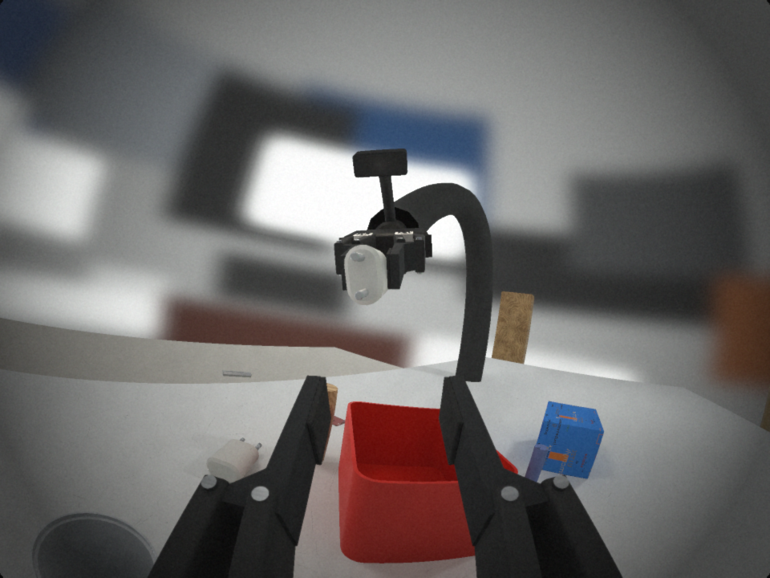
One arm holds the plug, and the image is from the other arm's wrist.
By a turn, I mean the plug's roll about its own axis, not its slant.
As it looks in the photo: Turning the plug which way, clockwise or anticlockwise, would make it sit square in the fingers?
Clockwise
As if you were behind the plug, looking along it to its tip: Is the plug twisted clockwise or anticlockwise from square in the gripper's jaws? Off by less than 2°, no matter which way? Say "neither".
Clockwise
